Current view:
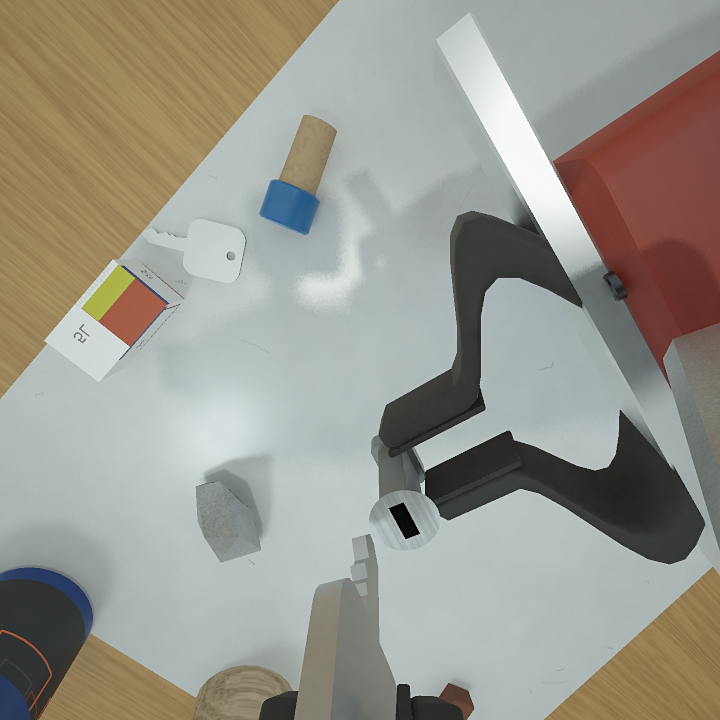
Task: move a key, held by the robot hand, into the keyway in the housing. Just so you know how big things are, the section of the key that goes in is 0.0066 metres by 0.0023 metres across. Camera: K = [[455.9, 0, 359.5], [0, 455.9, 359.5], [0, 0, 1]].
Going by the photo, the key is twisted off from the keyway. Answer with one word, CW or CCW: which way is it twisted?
CW

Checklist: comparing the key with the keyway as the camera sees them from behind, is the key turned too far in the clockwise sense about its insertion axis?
Yes

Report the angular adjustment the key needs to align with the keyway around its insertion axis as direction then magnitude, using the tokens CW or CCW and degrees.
CCW 8

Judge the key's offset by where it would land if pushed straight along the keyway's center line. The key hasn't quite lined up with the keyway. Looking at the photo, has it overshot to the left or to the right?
It has overshot to the left.

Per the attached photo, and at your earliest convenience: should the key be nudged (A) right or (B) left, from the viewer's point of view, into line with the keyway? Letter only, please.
A

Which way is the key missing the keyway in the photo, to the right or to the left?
It's missing it to the left.
